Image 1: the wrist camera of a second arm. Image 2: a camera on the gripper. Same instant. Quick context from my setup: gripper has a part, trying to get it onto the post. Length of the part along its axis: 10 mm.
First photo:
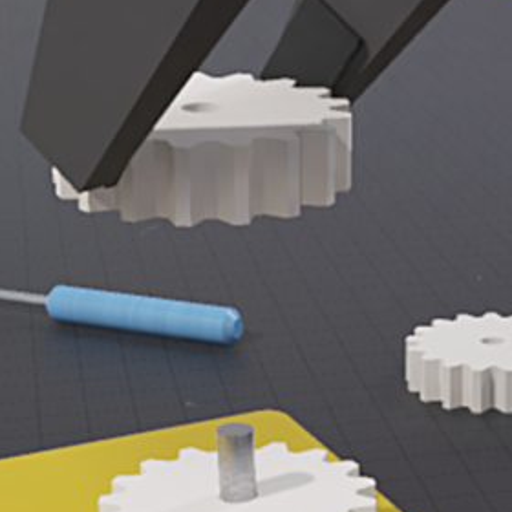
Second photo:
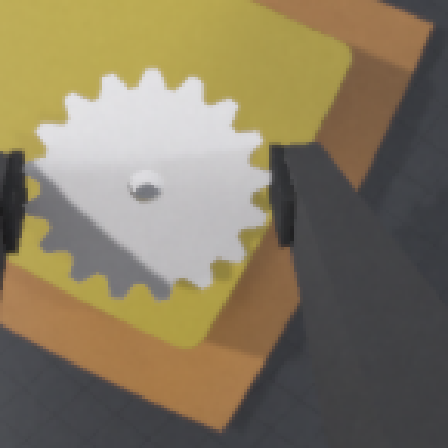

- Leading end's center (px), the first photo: (203, 180)
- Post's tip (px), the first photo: (234, 429)
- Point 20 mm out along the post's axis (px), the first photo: (227, 293)
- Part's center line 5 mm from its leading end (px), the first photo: (202, 144)
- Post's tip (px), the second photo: (147, 197)
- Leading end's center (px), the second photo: (146, 182)
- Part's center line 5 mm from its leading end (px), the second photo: (146, 184)
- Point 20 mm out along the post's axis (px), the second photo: (147, 199)
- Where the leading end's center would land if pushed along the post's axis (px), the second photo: (147, 182)
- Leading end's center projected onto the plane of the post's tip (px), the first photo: (217, 424)

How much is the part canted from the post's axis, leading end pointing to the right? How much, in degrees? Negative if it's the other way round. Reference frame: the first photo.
-2

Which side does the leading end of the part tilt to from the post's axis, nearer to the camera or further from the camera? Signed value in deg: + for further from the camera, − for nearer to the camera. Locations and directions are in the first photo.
3

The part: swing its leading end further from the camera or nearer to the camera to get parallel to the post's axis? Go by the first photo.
Nearer

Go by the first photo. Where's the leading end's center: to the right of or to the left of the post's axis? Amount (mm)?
Left, 2.4 mm

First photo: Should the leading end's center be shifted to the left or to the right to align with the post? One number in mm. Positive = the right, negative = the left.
2.4

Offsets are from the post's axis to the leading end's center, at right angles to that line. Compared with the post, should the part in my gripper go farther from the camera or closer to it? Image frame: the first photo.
It should go closer to the camera.

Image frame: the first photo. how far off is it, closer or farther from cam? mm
farther, 2.1 mm

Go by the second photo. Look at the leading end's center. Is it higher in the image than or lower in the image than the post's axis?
Higher

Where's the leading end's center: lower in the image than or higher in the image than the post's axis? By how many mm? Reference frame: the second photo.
Higher, 3.2 mm

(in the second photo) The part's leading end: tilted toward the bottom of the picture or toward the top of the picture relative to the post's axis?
Up

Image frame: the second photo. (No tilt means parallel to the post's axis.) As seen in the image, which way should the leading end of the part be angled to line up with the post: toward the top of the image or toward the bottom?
bottom
